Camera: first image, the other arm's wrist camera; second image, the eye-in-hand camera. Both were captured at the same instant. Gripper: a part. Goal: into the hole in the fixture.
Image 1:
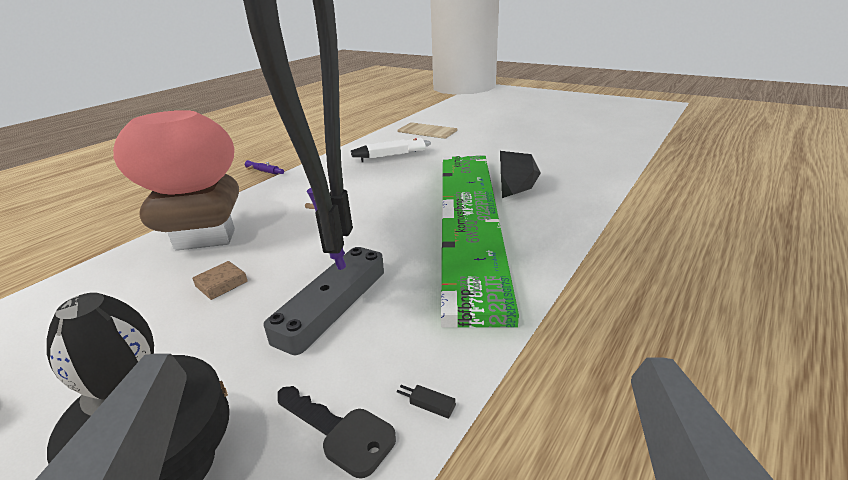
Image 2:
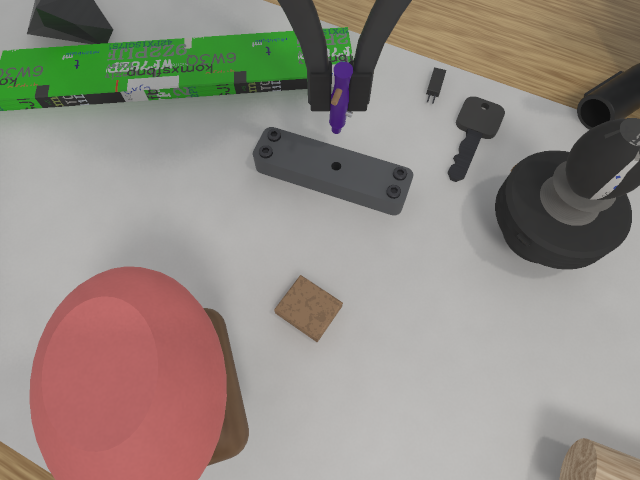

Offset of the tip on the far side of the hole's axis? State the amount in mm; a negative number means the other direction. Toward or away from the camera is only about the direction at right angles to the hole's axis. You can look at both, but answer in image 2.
+9.4
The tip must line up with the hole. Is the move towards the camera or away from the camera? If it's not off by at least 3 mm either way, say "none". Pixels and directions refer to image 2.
towards
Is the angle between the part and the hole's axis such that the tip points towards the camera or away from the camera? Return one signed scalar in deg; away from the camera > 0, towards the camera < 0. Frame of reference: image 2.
+8
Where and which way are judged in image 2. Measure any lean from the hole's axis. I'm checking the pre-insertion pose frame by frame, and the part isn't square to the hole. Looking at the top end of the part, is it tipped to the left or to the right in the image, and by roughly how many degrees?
To the right, about 2°
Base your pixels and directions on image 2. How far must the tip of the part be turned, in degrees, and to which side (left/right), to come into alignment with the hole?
2 degrees, right
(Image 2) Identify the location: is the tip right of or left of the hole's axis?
left
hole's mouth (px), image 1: (324, 287)
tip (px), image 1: (341, 267)
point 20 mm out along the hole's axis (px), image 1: (317, 249)
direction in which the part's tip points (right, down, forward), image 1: [0.20, 0.83, 0.52]
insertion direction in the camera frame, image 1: [0.05, 0.85, 0.52]
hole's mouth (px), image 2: (336, 166)
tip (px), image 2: (336, 129)
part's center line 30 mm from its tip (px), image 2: (341, 83)
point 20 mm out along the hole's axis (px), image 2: (337, 135)
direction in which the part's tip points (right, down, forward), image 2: [-0.02, 0.28, 0.96]
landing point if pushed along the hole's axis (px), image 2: (335, 147)
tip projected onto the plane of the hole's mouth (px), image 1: (345, 288)
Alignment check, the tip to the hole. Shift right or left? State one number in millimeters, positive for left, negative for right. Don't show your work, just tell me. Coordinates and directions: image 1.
+8.7
